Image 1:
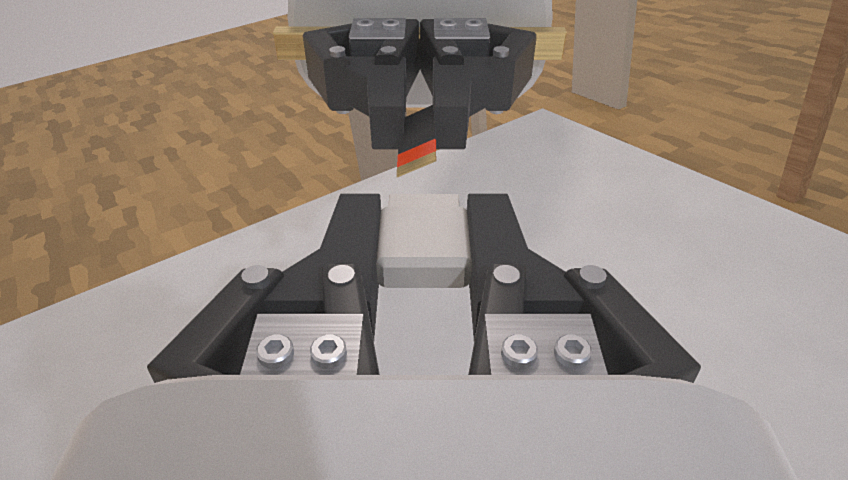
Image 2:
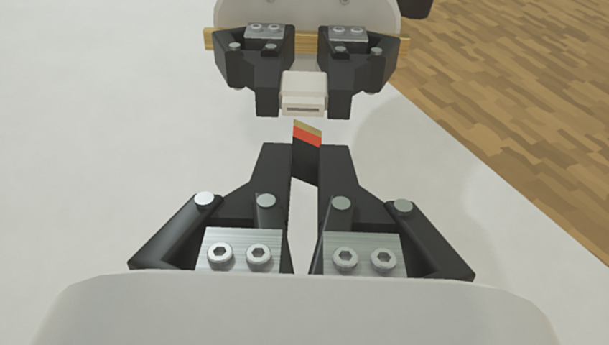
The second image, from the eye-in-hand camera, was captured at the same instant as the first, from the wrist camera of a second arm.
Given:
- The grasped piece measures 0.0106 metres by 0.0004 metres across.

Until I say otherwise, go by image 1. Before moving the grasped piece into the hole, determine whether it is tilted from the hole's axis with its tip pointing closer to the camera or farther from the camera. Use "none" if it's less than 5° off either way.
none
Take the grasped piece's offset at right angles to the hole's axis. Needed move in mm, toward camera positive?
-1 mm
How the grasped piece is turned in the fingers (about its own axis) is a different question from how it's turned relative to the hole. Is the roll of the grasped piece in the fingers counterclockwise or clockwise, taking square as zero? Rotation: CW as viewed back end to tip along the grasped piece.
clockwise
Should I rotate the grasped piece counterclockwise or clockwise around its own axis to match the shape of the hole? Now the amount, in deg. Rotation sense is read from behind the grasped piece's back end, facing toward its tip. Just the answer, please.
26° counterclockwise
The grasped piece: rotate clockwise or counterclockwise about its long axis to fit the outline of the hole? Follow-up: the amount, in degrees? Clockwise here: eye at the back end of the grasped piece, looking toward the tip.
26° counterclockwise
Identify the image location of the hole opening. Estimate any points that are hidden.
(424, 203)
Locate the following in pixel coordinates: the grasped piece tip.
(416, 169)
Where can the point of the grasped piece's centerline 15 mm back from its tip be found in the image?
(416, 137)
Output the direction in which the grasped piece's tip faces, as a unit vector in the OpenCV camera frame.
[0.00, 0.64, -0.77]
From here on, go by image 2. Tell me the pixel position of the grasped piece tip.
(307, 125)
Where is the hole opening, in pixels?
(303, 110)
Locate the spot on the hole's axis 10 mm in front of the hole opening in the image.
(302, 125)
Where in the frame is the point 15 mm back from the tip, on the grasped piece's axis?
(306, 152)
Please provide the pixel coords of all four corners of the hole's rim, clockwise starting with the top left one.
(287, 108), (318, 109), (318, 112), (287, 111)
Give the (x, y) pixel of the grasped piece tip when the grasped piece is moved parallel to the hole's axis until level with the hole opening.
(308, 107)
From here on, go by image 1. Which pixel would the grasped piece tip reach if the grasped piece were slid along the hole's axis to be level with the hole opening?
(415, 198)
